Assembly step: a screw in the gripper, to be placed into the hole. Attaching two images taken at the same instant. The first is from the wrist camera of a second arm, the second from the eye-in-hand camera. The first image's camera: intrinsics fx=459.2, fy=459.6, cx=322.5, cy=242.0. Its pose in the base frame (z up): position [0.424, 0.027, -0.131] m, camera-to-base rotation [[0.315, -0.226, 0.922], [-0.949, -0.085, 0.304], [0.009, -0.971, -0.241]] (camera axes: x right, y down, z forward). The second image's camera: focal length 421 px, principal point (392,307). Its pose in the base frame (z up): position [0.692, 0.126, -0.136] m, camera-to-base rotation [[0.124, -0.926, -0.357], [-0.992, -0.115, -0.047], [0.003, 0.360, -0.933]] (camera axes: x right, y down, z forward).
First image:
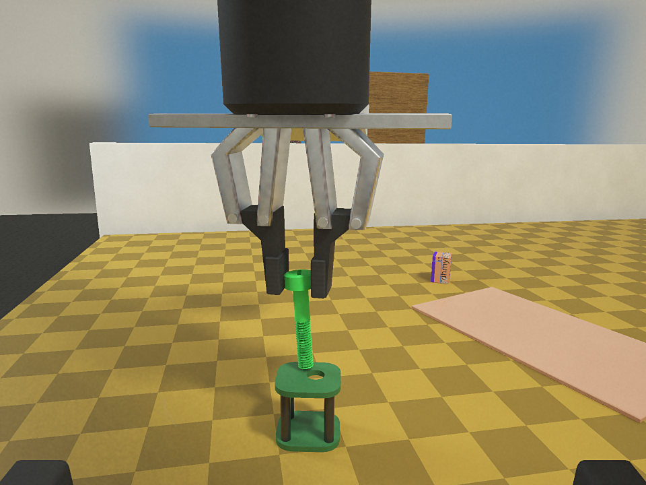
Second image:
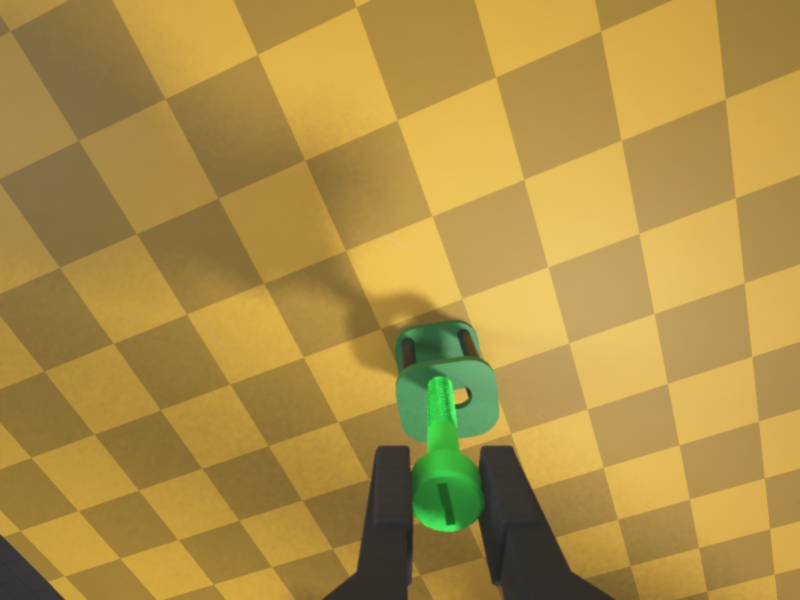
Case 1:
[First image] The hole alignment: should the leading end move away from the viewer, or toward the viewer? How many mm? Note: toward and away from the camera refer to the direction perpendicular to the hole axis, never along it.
toward, 5.9 mm

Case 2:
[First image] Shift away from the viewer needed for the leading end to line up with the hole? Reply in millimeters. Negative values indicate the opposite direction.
-5.9

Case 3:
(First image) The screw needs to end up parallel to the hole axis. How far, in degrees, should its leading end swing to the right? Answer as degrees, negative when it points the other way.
-4

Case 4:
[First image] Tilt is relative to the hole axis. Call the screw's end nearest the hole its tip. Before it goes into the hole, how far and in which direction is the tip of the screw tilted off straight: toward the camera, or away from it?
5° toward the camera

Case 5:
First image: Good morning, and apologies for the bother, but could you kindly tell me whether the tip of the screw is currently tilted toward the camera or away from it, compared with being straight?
Toward

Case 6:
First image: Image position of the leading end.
(305,366)

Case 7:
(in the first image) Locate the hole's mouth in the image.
(315,374)

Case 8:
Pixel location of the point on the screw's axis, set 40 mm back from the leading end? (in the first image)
(300,290)

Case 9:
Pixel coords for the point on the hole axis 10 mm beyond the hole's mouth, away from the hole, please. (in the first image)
(315,356)

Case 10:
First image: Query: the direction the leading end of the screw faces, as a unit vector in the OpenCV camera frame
[0.06, 0.98, 0.16]

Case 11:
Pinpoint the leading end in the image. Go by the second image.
(439,387)

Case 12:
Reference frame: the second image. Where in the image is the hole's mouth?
(458,397)

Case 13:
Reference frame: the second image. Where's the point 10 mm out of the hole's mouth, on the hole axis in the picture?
(463,415)

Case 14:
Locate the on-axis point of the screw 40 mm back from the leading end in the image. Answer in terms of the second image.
(444,473)

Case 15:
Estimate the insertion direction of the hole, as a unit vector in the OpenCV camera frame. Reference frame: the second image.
[0.00, -0.36, 0.93]

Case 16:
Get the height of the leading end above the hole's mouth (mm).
1.6 mm

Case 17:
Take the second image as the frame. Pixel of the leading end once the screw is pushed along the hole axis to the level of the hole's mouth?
(439,384)

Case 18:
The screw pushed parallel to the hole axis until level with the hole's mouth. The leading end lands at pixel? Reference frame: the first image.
(305,368)

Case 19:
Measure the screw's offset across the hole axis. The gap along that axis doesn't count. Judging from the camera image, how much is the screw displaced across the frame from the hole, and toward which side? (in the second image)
4.8 mm toward the left
